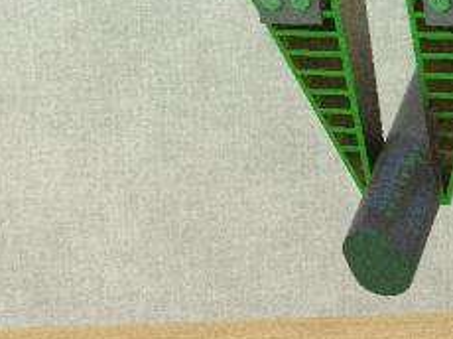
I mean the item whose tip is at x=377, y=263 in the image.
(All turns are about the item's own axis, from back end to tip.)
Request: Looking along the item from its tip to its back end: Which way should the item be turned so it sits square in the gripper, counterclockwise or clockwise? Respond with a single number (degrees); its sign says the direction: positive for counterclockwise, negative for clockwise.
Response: -17

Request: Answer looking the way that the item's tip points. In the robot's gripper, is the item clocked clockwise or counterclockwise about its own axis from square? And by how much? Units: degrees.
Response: clockwise, 17°
